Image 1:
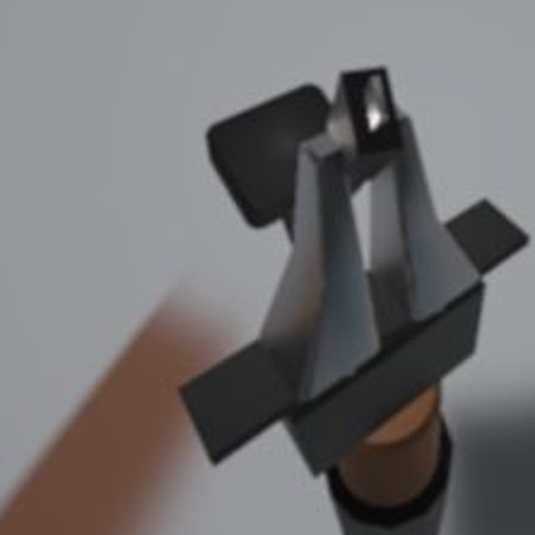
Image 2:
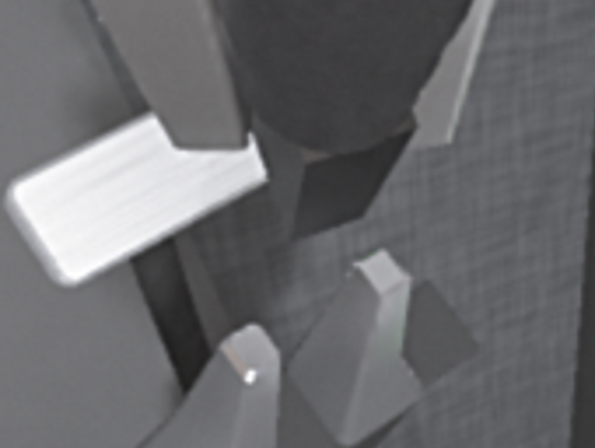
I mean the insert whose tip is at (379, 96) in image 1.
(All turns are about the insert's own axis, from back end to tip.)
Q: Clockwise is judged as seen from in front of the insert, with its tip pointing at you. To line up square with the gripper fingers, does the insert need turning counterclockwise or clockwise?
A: counterclockwise

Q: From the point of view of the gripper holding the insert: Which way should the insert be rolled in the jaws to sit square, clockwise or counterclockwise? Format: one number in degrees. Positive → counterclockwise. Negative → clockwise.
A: -18

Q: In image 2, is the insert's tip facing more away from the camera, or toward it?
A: away

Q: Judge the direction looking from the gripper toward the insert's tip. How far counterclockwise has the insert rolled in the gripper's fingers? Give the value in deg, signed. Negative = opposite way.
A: 18

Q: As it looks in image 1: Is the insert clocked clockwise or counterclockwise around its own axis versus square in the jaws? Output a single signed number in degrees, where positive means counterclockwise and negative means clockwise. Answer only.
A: -18
